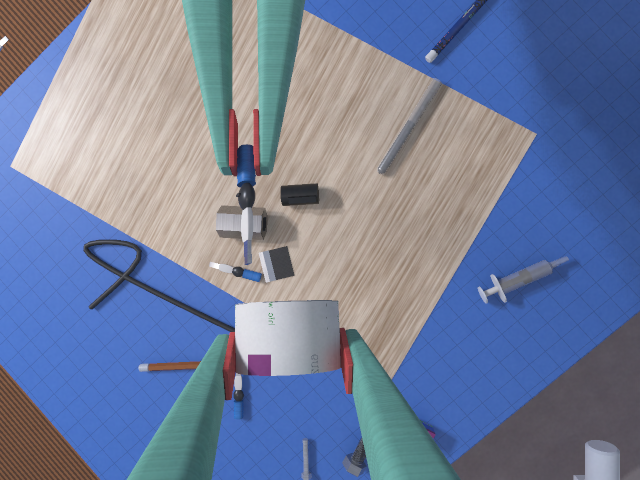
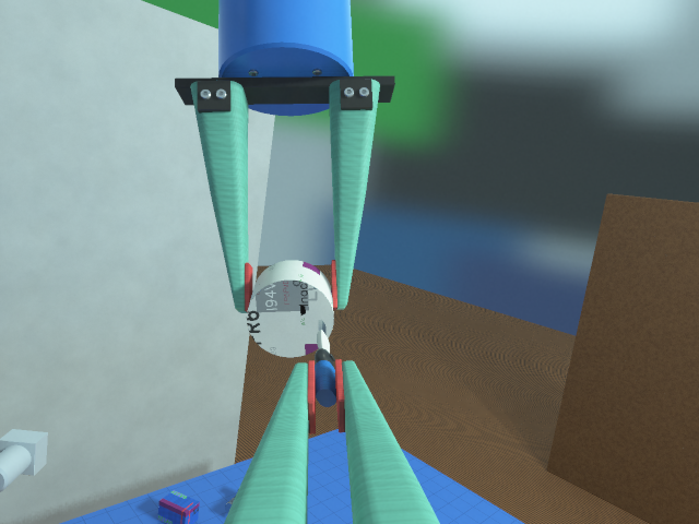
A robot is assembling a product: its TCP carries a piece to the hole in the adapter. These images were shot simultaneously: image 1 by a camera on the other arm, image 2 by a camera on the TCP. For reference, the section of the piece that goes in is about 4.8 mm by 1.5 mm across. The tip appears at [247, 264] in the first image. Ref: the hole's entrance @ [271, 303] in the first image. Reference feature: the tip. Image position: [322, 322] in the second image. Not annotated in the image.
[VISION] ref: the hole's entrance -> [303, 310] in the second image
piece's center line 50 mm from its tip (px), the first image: [245, 149]
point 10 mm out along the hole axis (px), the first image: [270, 278]
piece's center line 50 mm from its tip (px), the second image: [326, 397]
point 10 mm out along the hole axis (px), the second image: [302, 319]
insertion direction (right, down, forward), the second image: [-0.06, -0.36, 0.93]
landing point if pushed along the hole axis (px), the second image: [321, 307]
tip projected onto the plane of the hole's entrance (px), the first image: [248, 303]

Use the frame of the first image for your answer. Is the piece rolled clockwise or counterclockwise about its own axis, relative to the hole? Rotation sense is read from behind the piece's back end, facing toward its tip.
counterclockwise

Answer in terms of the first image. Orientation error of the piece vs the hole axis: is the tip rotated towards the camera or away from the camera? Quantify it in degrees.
towards, 4°

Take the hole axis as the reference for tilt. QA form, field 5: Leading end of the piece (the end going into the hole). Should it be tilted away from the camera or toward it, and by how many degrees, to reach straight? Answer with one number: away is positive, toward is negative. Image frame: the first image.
4°

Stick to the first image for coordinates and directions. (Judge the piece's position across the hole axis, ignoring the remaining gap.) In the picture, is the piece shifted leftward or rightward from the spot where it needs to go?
It's shifted leftward.
